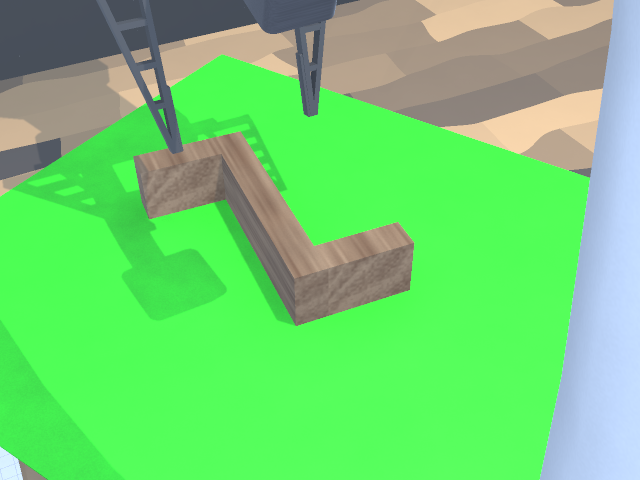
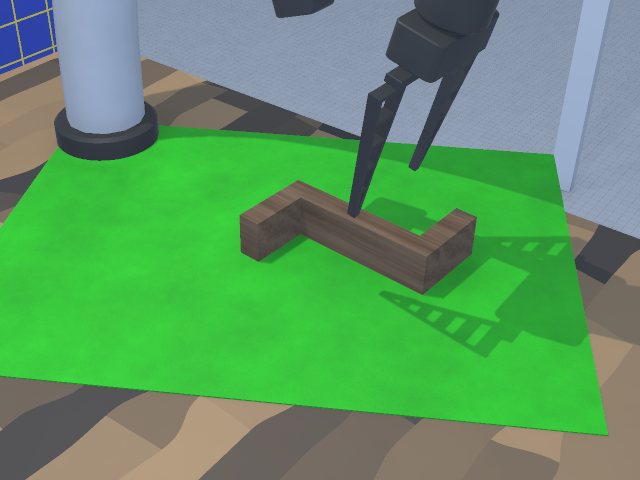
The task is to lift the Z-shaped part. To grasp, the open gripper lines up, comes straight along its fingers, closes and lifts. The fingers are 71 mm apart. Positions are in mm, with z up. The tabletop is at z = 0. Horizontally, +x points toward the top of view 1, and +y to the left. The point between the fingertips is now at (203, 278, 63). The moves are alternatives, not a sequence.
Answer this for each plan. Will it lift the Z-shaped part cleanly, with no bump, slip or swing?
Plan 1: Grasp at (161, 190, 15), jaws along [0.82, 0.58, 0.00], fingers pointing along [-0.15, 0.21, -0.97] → No
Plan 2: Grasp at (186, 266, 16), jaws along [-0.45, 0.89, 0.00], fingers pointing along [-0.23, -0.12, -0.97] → Yes
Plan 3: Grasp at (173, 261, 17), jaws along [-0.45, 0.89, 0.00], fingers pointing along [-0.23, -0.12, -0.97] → Yes
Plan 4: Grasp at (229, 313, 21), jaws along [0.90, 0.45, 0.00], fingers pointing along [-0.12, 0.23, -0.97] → Yes
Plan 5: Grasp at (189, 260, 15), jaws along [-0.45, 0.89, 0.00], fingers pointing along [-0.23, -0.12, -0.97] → Yes
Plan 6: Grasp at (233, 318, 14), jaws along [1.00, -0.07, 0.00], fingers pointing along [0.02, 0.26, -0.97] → No
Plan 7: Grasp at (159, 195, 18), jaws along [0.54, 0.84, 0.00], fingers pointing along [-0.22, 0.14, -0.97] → No
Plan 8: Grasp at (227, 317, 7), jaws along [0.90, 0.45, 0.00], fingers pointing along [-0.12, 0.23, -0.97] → Yes
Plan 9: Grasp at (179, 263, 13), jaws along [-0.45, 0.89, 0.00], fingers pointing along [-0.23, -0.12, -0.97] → Yes
